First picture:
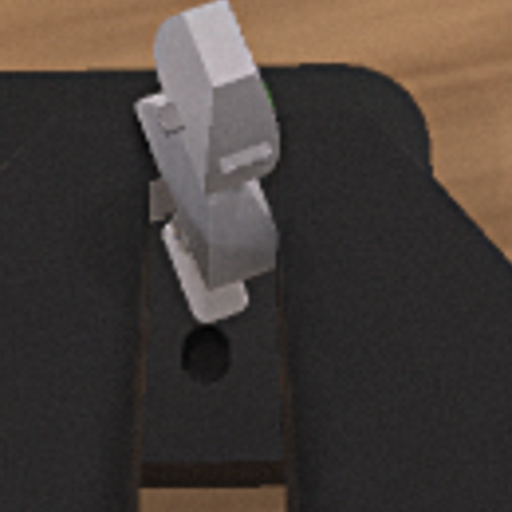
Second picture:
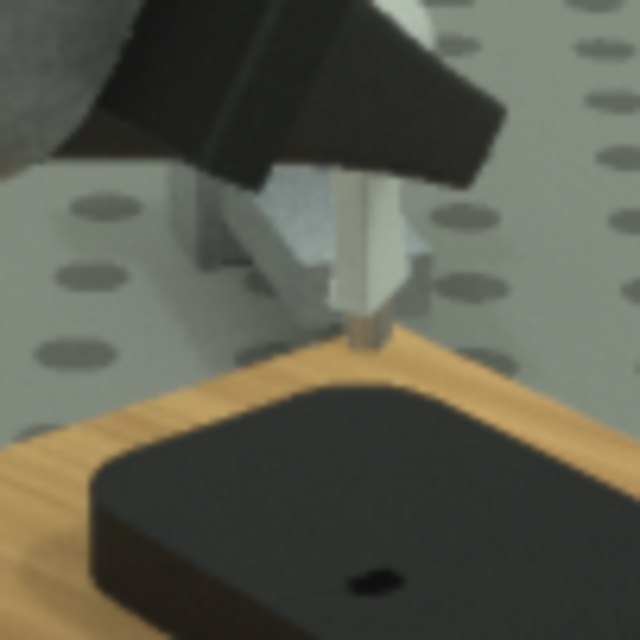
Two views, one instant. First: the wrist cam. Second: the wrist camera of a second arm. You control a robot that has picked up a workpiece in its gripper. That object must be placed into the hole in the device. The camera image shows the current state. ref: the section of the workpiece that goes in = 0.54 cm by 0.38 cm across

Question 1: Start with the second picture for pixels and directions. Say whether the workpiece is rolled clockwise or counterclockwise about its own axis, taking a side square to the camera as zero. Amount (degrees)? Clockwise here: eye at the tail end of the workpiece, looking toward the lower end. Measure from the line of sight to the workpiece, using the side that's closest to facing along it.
Unclear from this view: probably between 56 deg clockwise and 6 deg clockwise. I'd look again from closer, or from another side.
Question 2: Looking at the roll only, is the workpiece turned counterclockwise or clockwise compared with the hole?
Counterclockwise
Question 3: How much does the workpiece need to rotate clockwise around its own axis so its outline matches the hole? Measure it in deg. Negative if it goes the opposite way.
21
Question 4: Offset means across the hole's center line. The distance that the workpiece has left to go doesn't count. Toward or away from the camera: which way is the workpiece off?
Toward the camera
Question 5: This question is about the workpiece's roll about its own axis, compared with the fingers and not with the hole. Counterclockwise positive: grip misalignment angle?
+21°
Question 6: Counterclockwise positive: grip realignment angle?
-21°
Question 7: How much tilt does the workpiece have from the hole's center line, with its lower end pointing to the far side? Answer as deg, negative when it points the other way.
9
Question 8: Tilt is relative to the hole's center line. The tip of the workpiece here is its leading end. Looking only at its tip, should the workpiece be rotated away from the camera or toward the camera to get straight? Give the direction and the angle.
Toward the camera, 9°
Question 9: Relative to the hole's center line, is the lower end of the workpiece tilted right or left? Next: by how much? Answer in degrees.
Right, 2 deg
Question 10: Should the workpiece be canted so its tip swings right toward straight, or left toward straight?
Left
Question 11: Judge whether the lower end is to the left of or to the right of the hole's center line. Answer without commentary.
Left
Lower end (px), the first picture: (204, 282)
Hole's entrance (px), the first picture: (206, 352)
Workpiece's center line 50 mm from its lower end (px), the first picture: (218, 63)
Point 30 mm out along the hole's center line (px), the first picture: (182, 234)
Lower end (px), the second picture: (369, 338)
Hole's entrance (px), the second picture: (374, 581)
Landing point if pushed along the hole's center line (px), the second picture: (359, 598)
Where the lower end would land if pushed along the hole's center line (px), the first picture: (222, 383)
